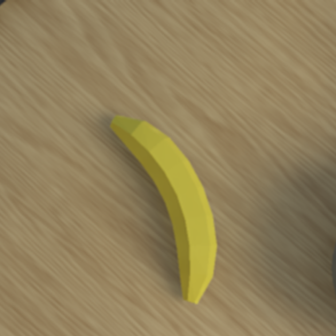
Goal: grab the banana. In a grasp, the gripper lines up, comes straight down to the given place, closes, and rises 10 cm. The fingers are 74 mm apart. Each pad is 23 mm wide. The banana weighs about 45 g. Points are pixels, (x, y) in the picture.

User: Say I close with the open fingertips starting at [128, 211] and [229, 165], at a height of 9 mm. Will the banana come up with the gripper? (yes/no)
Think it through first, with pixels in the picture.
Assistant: Way in: clear.
The fingers overlap it by 14 mm from their tips.
Width at the pads: 26 mm
Once gripped, the pads press on it head-on.
Weight: about 45 g
Center of mass: [176, 197], 6 mm horizontally from the middle of where it's gripped
The pads can hold that.
Answer: yes
